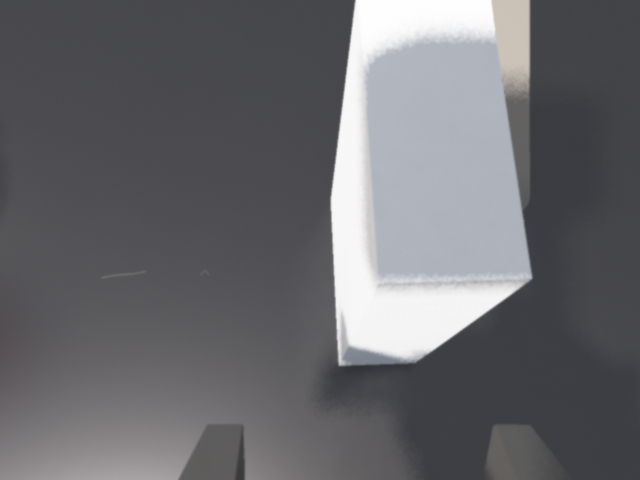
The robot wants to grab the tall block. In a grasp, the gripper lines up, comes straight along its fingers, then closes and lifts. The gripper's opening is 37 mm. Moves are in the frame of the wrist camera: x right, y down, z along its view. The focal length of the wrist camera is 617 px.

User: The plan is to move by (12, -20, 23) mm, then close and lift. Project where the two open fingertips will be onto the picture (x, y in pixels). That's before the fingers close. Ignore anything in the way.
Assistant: (324, 298) and (520, 300)

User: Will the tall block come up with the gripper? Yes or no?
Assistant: Yes

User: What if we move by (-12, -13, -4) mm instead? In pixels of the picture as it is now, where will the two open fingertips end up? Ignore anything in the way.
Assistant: (155, 365) and (412, 367)

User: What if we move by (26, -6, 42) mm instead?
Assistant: (387, 355) and (555, 356)

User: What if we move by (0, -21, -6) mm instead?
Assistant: (238, 313) and (500, 315)
